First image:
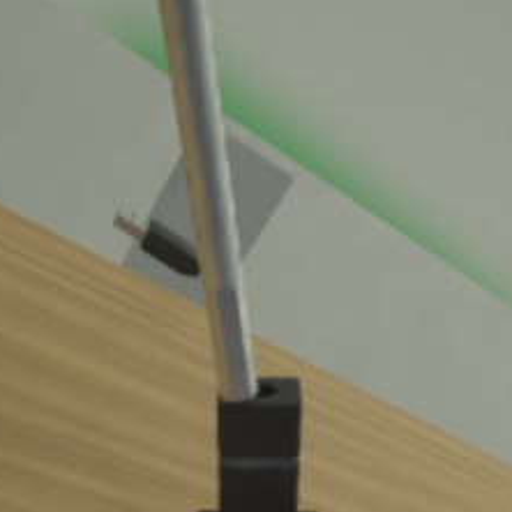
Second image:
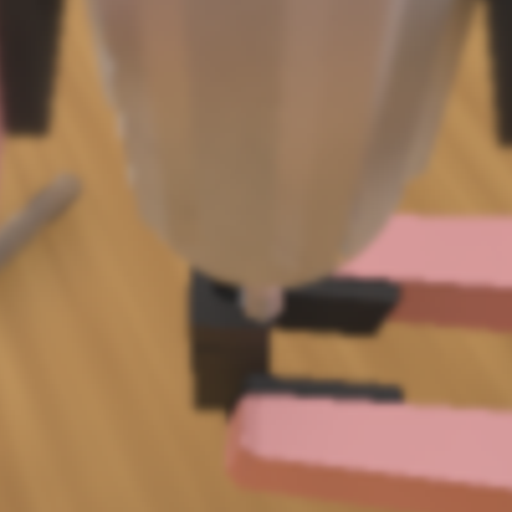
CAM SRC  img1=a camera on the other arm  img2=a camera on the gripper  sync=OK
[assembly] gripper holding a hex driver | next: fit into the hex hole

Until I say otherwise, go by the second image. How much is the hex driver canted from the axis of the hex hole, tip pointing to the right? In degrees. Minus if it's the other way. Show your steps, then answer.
Tip at (261, 302)
50 mm back along its center line: (269, 125)
If it were straight, that would be at (268, 24)
The difference has a component of 0.3 px to the right
At about 15.96 px/mm, that's 0.3 / 15.96 = 0.0 mm
Its back end leans asin(0.0 / 50) = 0° that way
Answer: 0

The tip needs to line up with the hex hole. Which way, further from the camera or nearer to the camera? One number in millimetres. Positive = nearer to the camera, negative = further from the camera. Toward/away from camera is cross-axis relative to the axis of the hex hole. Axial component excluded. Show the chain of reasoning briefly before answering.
The second image: tip at (261, 302), hex hole at (230, 283)
The first image: tip at (239, 396), hex hole at (259, 390)
Let g be the gap along the axis, d the offset away from the second image's camera, and s the offset to the right in the second image
s ≈ 2.7 mm
In the second image it looks -1.7 mm out along the axis: 0.36 g + 0.93 d - 0.02 s = -1.7
In the first image it looks -0.6 mm out along the axis: 0.94 g + 0.01 d - 0.34 s = -0.6
Solving: g = 0.4 mm, d = -1.9 mm
Answer: -1.9

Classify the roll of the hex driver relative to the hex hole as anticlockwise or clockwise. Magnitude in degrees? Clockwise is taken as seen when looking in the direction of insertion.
Can't tell exactly from this view: probably between 6° clockwise and 24° anticlockwise. A closer look or another angle would help.

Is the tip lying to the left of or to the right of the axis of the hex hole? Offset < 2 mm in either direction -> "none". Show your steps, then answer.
Tip at (261, 302), hex hole at (230, 283)
Gap along the axis ≈ 0.4 mm
Pushed straight in, it lands at (261, 304)
Its miss has a component of 30.9 px to the right
Scale that way ≈ 11.57 px/mm
Offset = 30.9 / 11.57 = 2.7 mm
Answer: right

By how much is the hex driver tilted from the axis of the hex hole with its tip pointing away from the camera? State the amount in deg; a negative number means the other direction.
8

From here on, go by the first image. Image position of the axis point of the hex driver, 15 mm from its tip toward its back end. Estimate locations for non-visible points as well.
(214, 222)

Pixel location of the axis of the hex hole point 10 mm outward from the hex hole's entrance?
(260, 280)

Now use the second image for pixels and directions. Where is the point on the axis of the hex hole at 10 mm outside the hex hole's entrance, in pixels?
(230, 239)

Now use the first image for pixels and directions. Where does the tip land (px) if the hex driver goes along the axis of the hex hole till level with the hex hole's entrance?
(239, 400)

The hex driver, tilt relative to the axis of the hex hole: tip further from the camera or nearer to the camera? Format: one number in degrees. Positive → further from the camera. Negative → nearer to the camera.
0
